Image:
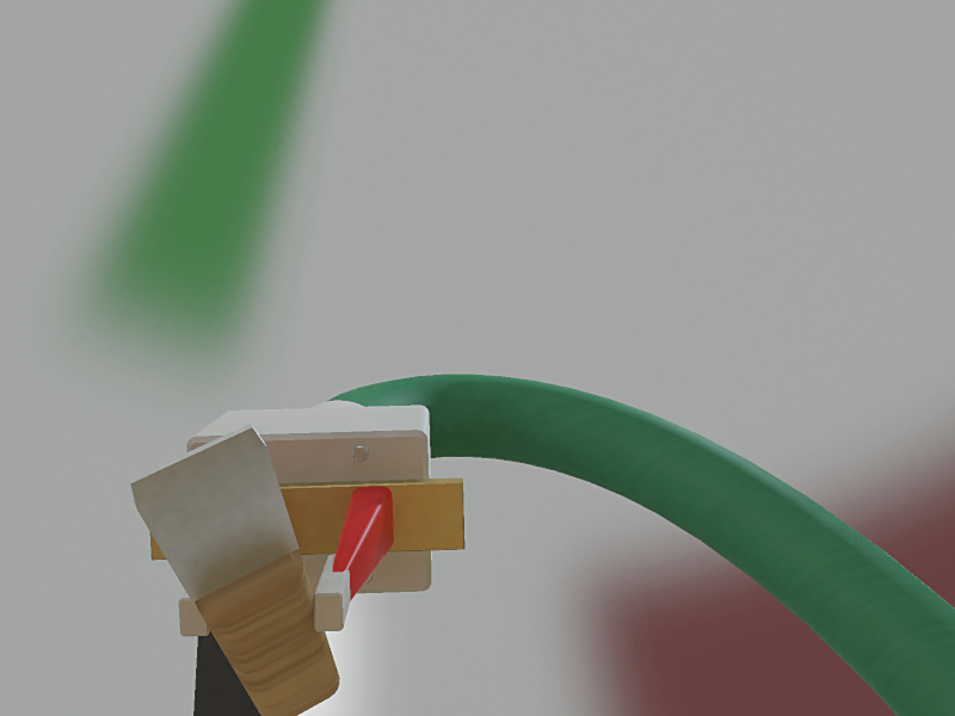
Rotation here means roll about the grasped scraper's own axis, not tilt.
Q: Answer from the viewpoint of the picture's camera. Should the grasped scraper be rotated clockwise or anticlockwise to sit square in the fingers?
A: clockwise
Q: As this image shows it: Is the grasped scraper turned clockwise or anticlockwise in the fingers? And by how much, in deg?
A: 27.8° anticlockwise
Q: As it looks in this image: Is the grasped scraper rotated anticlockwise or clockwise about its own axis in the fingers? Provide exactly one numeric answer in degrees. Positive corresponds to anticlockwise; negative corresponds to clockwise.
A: +27.8
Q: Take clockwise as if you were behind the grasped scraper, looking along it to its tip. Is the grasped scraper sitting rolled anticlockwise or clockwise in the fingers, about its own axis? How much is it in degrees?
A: 27.8° clockwise
